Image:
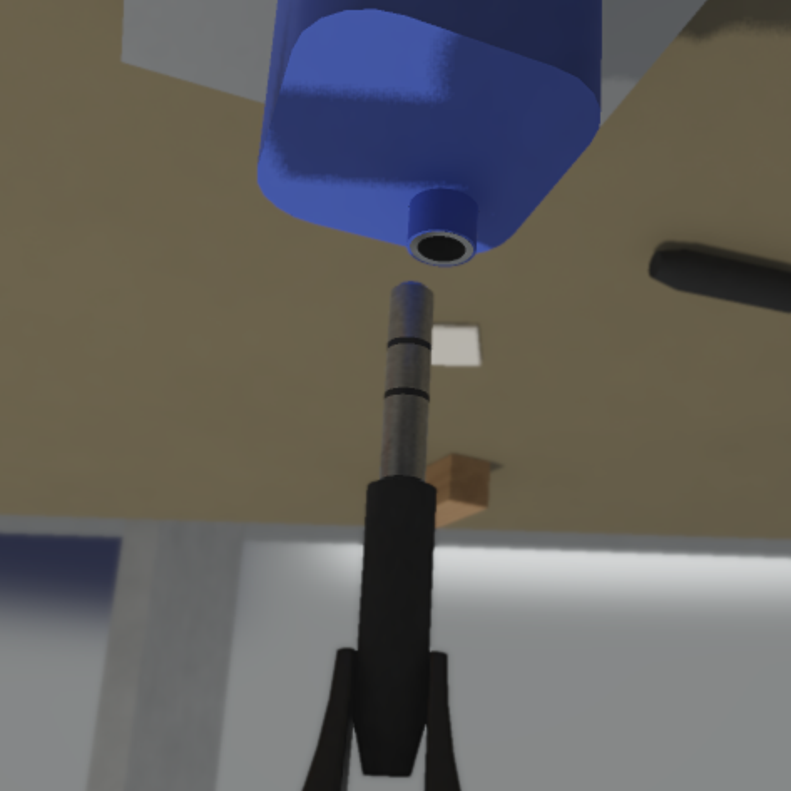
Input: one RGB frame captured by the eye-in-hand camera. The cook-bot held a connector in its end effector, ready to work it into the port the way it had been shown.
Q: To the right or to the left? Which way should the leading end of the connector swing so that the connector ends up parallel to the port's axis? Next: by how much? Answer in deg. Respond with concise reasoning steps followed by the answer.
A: Leading end at [412, 288]
50 mm back along its center line: [394, 634]
If it were straight, that would be at [388, 633]
The difference has a component of 5.7 px to the right
At about 7.62 px/mm, that's 5.7 / 7.62 = 0.7 mm
Its tail end leans asin(0.7 / 50) = 1° that way, so its leading end points to the left
=> Right, 1°
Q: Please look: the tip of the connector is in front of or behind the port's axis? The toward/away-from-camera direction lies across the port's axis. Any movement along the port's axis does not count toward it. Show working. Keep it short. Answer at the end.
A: Leading end at [412, 288], port at [441, 248]
Gap along the axis ≈ 4.0 mm
Pushed straight in, it lands at [414, 263]
Its miss has a component of 16.9 px away from the viewer
Scale that way ≈ 3.62 px/mm
Offset = 16.9 / 3.62 = 4.7 mm
=> Behind
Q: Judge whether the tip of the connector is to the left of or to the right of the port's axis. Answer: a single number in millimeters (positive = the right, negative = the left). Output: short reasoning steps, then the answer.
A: Leading end at [412, 288], port at [441, 248]
Gap along the axis ≈ 4.0 mm
Pushed straight in, it lands at [414, 263]
Its miss has a component of 26.2 px to the left
Scale that way ≈ 6.98 px/mm
Offset = 26.2 / 6.98 = 3.8 mm
=> -3.8
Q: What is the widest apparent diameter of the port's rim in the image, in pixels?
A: 49 px
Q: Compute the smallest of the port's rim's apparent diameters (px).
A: 26 px
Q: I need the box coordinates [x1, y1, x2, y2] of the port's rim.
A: [417, 235, 465, 261]
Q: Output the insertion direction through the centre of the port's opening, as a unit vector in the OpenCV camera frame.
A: [0.05, -0.97, 0.25]
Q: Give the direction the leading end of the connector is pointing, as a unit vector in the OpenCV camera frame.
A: [0.03, -0.97, 0.24]
